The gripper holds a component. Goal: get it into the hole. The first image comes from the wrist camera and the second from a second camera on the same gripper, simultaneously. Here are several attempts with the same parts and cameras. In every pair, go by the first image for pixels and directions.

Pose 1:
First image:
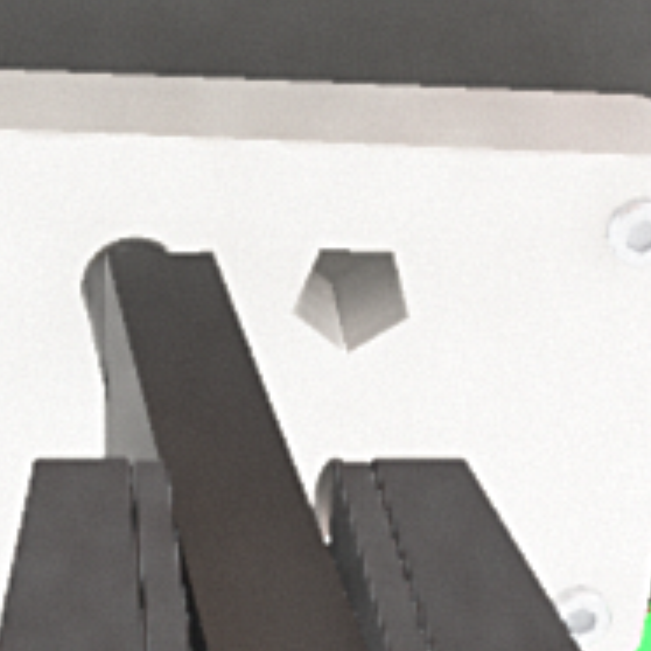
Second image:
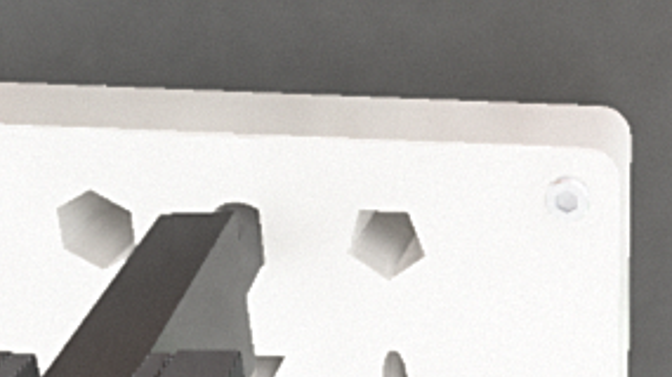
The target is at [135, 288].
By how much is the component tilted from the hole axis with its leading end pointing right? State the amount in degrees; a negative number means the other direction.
-6
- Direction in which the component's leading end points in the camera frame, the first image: [-0.06, -0.45, 0.89]

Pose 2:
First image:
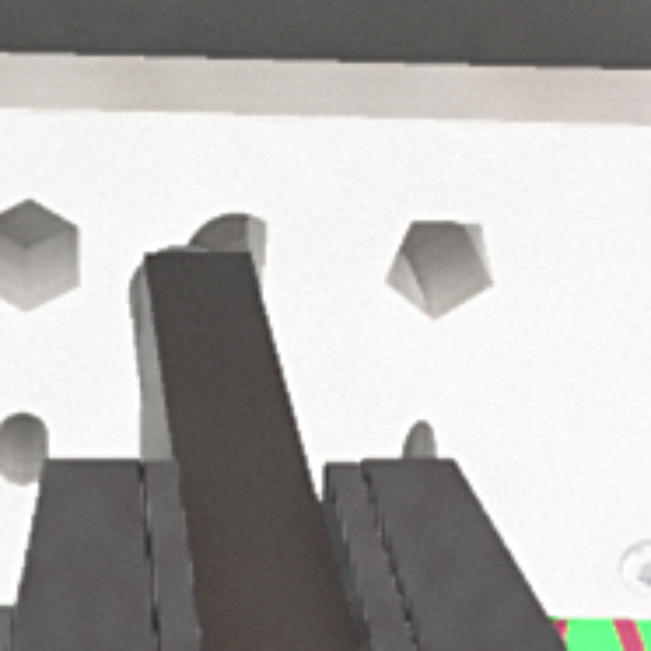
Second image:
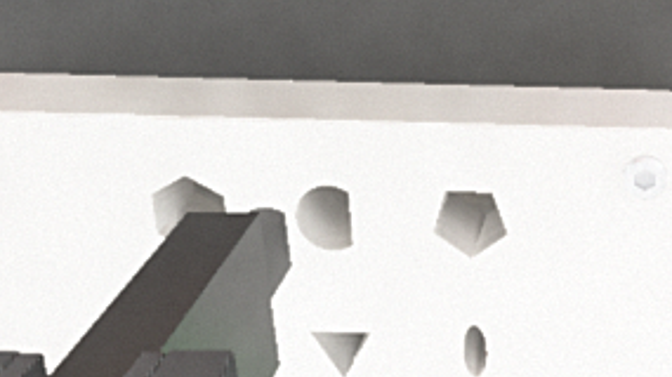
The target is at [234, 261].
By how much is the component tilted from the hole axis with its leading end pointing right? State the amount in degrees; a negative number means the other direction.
0
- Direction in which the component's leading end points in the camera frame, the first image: [-0.01, -0.45, 0.89]

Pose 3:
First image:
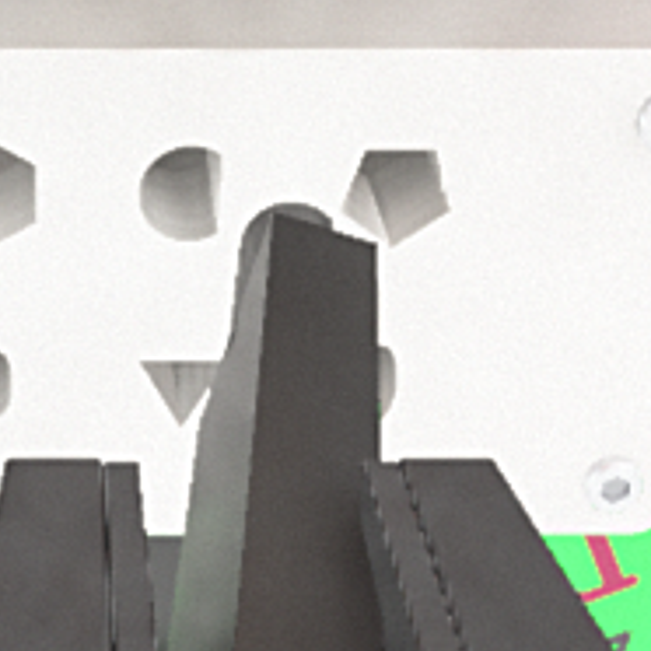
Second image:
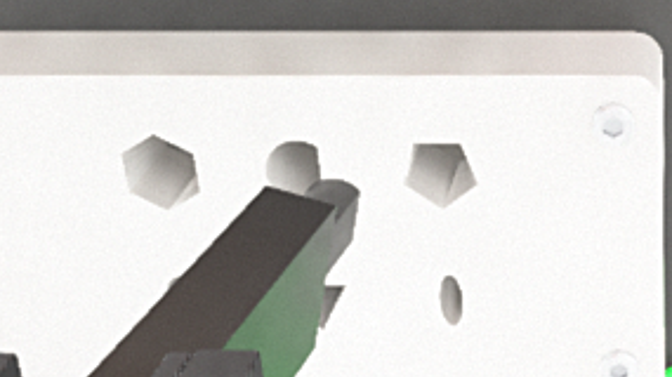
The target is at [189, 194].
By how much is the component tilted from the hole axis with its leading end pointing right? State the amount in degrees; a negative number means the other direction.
7
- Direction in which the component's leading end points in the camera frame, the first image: [0.13, -0.51, 0.85]
